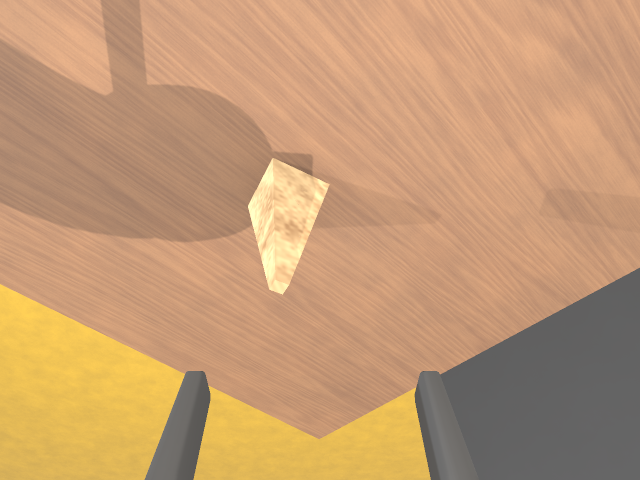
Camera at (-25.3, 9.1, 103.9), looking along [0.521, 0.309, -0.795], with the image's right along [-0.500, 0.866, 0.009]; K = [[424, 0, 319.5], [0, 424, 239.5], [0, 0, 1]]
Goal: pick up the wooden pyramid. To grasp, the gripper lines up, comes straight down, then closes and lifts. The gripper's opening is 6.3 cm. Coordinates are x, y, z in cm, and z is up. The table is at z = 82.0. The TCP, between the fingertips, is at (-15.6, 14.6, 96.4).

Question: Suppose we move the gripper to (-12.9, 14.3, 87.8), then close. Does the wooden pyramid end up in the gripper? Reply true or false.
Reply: true

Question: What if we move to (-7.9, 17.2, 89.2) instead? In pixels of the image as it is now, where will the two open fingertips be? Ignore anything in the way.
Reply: (228, 354) and (343, 354)

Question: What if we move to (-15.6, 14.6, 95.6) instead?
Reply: (213, 360) and (412, 360)

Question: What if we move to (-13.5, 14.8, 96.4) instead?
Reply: (189, 418) and (382, 418)
